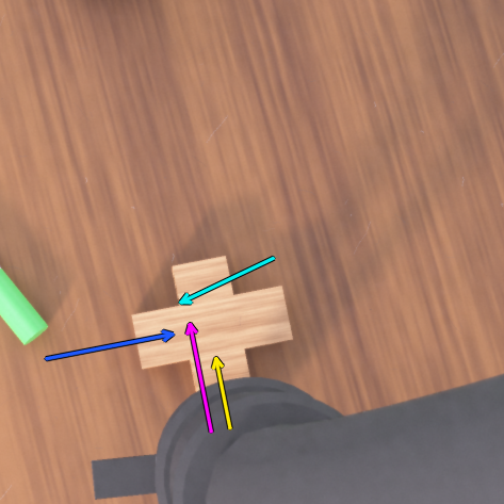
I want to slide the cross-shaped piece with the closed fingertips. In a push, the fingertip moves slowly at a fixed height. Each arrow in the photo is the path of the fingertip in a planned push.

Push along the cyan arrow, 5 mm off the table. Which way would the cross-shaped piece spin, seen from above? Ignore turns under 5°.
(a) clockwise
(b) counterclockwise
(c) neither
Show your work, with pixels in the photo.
The push goes from (273, 258) to (181, 302).
In the photo, it goes mostly left.
The center of mass is at (211, 328).
The push's line passes above the center of mass.
Pushing left, above the center of mass, turns it counterclockwise.
Answer: b
